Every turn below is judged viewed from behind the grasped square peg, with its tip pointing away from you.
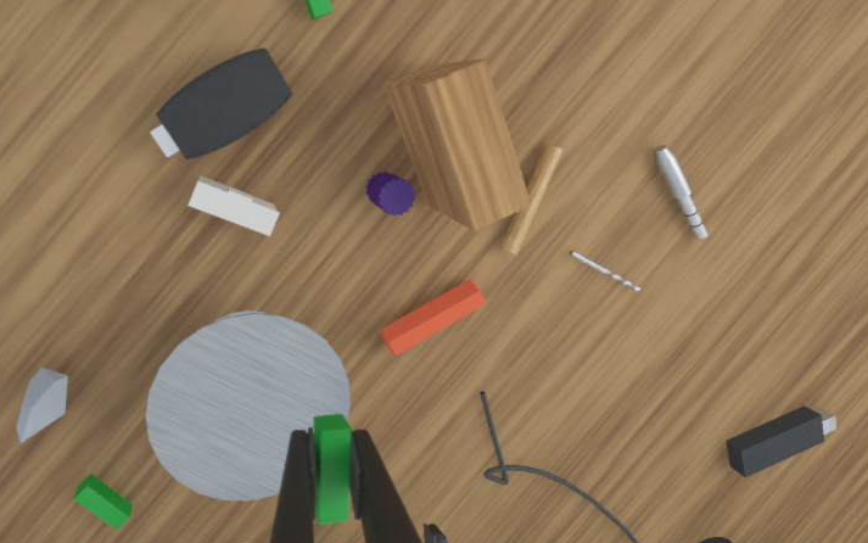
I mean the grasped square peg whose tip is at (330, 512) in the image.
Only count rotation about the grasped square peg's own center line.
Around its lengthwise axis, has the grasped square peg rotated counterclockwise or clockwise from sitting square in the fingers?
Counterclockwise
